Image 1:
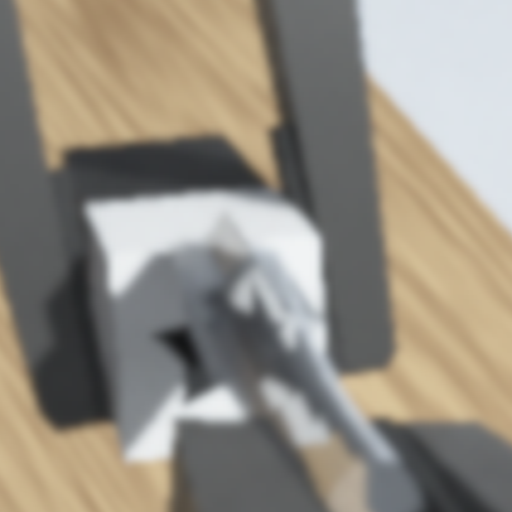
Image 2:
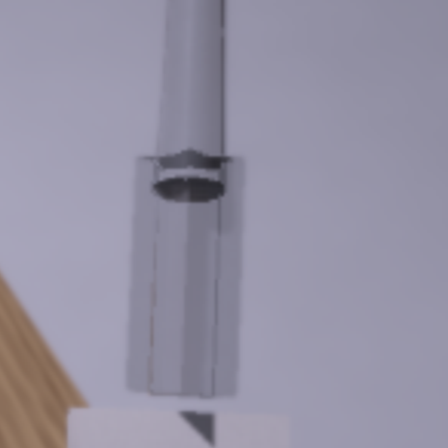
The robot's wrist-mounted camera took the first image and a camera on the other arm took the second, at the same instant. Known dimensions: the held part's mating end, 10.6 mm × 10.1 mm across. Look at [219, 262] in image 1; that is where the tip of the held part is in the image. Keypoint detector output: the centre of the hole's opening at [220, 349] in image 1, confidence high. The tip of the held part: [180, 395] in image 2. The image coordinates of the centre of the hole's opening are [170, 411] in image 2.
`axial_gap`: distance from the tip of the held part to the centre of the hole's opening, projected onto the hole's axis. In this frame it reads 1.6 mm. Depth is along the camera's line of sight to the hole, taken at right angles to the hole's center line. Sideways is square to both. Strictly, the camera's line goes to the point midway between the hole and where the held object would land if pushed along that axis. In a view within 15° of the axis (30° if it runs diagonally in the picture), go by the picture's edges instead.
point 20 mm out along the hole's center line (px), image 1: [258, 414]
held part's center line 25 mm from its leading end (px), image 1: [261, 344]
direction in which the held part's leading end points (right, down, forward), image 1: [0.00, -0.22, 0.98]
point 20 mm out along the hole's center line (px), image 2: [173, 223]
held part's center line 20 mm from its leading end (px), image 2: [188, 196]
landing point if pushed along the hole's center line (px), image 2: [180, 411]
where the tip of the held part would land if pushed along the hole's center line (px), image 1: [217, 258]

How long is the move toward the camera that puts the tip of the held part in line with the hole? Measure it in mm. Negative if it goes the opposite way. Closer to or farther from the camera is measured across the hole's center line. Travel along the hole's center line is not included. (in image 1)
-8

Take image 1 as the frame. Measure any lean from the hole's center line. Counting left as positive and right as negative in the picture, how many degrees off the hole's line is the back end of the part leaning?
2°

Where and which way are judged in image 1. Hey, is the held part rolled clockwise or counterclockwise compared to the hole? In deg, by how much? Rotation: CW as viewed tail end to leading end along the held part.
clockwise, 8 degrees
